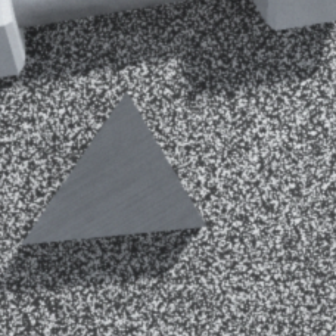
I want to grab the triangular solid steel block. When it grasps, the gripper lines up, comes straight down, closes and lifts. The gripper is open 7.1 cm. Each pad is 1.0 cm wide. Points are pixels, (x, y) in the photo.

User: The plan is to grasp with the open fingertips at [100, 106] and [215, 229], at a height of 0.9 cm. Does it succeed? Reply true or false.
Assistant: true
